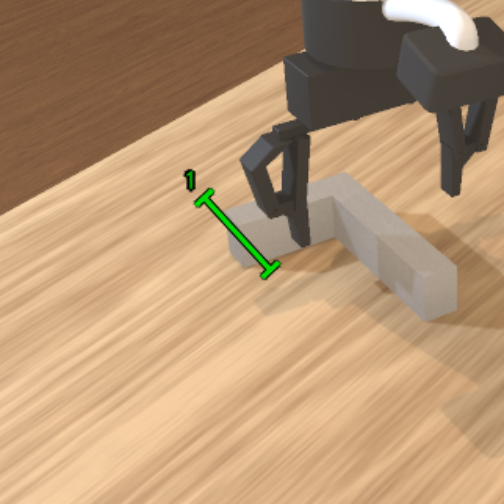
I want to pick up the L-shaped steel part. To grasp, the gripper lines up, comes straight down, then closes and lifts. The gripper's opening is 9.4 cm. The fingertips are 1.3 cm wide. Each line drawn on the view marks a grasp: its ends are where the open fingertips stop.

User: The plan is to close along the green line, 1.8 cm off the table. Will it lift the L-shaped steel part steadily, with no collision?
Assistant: No
